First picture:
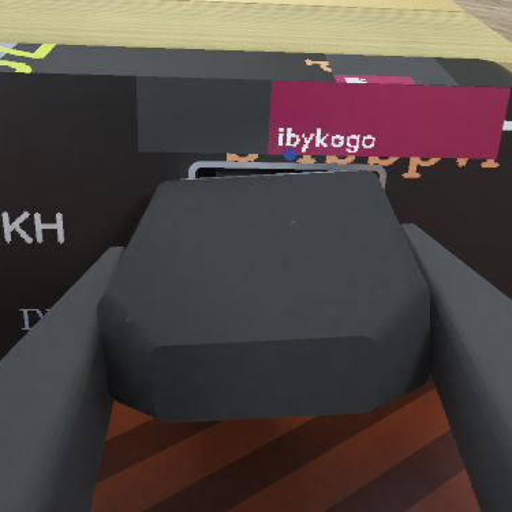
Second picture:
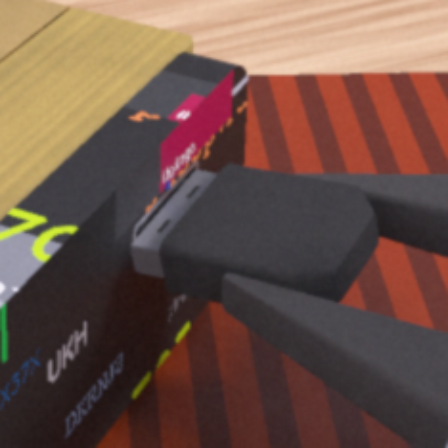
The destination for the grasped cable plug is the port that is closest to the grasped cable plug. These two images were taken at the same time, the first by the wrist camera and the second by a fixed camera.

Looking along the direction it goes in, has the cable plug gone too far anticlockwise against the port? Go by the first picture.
Yes
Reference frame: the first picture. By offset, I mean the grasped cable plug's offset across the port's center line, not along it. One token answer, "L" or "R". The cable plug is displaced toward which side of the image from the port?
L
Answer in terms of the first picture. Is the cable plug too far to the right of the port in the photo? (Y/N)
N
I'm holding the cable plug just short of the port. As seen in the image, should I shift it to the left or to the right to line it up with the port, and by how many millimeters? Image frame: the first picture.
To the right, 3.0 mm
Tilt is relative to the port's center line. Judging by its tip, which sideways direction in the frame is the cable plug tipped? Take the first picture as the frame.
Right
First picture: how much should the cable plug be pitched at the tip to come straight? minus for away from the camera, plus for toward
+9.0°
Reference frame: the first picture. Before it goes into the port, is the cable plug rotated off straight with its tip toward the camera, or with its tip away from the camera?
It's rotated with its tip away from the camera.
